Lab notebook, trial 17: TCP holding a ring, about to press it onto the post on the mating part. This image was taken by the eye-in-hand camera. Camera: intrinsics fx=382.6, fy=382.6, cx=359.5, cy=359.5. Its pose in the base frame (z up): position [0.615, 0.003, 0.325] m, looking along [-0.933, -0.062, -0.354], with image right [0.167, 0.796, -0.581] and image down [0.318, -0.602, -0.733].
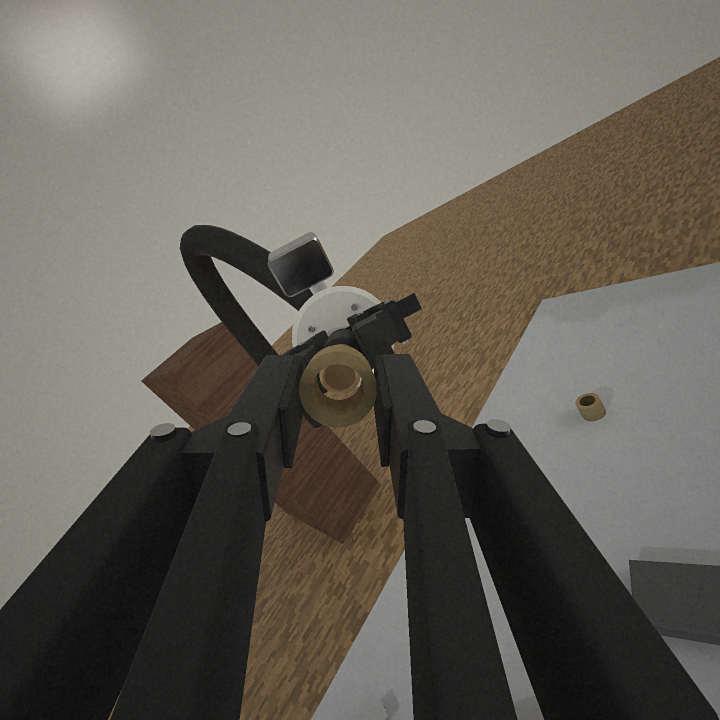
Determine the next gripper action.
It's lined up and straight, so slide it straight on.

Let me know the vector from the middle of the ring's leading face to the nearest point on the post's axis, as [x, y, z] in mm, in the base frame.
[0.0, 0.2, 0.0]

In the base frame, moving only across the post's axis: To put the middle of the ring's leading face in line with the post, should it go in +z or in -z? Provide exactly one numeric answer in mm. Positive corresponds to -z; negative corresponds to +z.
0

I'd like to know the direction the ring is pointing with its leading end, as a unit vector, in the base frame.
[-0.97, -0.01, -0.23]

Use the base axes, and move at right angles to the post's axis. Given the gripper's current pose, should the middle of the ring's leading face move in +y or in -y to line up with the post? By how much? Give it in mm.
0 mm

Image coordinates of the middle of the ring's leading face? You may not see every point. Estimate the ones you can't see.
[339, 378]

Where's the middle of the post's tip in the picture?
[339, 375]

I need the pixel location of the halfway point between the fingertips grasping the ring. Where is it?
[338, 380]

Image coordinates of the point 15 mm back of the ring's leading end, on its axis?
[338, 387]

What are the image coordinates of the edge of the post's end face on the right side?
[355, 375]

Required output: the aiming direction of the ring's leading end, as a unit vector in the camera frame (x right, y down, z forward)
[-0.04, -0.14, 0.99]

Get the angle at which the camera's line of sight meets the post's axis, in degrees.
10.4°

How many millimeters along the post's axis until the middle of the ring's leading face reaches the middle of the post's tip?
Can't tell exactly from nearly end-on: roughly 0 to 9 mm. A look from the side would settle it.

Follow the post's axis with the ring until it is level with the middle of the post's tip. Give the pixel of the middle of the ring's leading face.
[339, 375]

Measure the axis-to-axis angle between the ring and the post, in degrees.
0.6°
